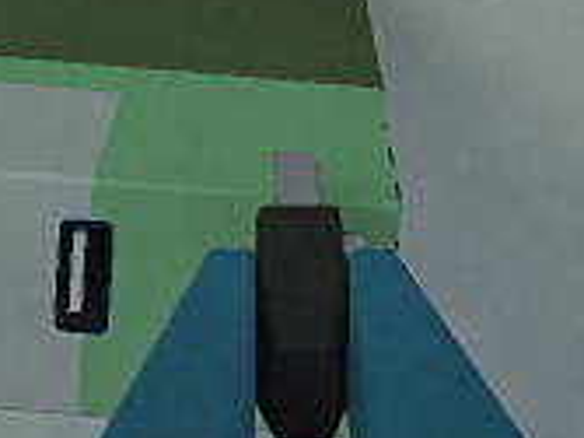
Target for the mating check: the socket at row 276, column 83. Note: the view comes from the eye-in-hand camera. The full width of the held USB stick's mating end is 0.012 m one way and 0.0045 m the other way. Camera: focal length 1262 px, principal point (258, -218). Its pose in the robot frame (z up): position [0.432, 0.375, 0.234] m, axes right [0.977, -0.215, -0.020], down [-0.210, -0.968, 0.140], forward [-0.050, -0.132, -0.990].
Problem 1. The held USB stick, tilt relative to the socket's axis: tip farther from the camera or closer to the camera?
closer
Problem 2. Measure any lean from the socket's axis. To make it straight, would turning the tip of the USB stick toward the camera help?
No
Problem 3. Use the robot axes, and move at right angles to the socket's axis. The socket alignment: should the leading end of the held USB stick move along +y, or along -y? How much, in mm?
4.6 mm -y
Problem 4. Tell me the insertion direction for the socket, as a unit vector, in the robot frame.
[0.00, 0.00, -1.00]
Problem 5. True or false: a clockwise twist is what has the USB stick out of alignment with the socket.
False
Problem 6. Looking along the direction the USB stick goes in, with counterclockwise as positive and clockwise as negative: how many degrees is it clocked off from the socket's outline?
4°
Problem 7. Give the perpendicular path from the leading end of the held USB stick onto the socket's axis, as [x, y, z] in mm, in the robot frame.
[-25.5, -4.6, 0.0]
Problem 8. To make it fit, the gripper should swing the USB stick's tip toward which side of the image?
Right
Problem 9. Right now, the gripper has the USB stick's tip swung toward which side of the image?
Left
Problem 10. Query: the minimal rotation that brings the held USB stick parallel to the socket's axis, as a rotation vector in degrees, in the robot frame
[-6, 0, 0]
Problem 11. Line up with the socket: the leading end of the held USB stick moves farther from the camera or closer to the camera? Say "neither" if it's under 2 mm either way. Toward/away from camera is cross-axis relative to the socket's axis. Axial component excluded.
farther
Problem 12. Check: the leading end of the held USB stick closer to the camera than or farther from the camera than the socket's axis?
closer
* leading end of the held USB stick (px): (294, 198)
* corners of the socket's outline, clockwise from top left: (66, 224), (108, 227), (101, 328), (59, 325)
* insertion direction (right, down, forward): [0.02, -0.14, 0.99]
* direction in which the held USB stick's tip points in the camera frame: [0.00, -0.24, 0.97]
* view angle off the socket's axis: 30 deg
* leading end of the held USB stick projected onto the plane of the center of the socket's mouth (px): (294, 195)
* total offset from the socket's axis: 25.9 mm
